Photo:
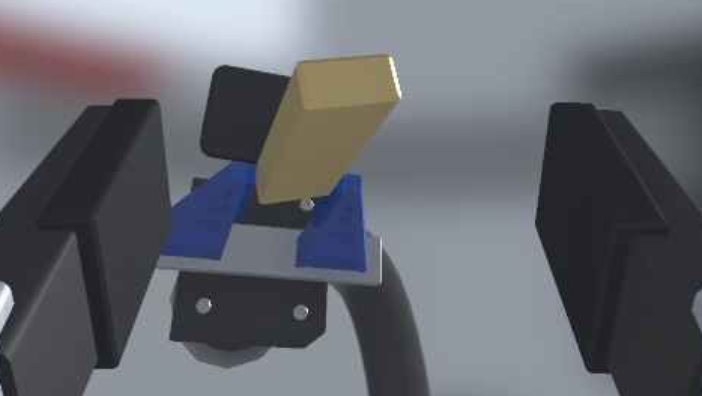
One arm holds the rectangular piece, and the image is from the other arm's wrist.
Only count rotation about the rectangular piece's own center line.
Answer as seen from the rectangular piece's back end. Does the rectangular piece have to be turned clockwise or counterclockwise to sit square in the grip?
counterclockwise
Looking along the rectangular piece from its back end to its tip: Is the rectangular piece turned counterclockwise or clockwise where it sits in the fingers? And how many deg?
clockwise, 13.7 degrees
